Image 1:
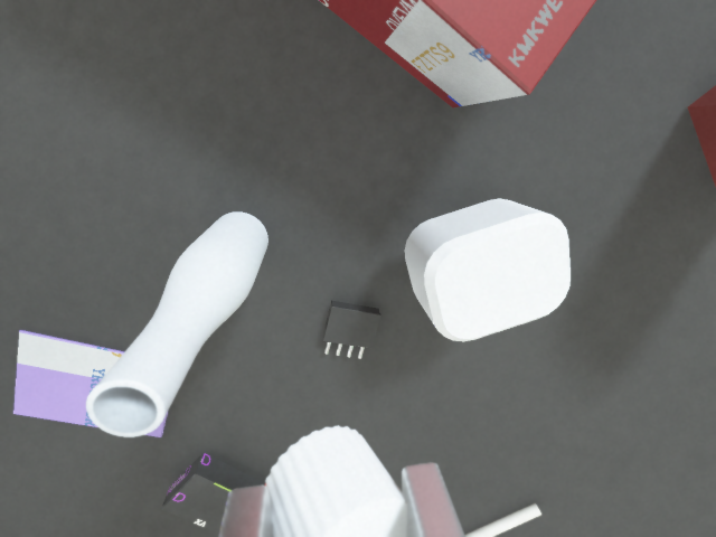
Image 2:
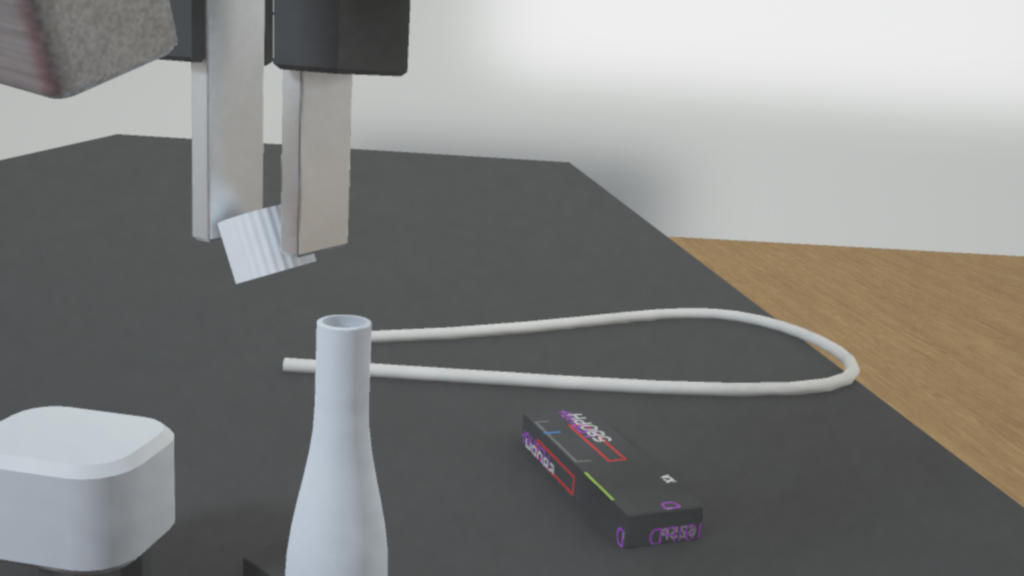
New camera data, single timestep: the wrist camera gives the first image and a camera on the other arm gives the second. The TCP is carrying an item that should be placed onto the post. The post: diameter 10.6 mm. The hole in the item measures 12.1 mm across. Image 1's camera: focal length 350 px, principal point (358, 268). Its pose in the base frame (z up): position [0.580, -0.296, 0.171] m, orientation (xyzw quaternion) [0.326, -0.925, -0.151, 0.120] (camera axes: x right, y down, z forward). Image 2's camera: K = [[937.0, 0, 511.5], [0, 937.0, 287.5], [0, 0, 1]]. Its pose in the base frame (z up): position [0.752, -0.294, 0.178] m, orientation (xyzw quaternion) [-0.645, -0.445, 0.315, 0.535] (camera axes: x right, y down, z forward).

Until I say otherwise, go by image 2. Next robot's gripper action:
Tilt the item's rear end 18° right and 12° to the near side, pivoting on its leading end. Shift the item 14 mm right and 27 mm to the near side. Then push it straight on.
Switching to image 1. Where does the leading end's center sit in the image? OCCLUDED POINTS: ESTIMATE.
(318, 474)
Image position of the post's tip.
(125, 410)
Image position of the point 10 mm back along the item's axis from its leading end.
(346, 531)
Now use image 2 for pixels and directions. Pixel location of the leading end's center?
(276, 272)
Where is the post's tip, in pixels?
(344, 321)
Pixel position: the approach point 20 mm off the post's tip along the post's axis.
(347, 221)
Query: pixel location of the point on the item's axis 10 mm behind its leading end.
(263, 228)
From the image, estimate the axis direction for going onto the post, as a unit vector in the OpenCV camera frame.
[-0.07, 0.97, 0.23]
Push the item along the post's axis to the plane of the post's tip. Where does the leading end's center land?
(276, 287)
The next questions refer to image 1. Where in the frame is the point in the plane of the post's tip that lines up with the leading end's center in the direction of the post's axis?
(318, 455)
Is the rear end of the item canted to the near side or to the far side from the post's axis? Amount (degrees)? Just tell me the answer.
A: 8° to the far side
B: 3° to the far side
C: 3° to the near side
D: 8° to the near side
D
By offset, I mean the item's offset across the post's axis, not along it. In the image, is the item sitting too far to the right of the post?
Yes
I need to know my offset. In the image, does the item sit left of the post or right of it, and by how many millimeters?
Right of it, 30 mm
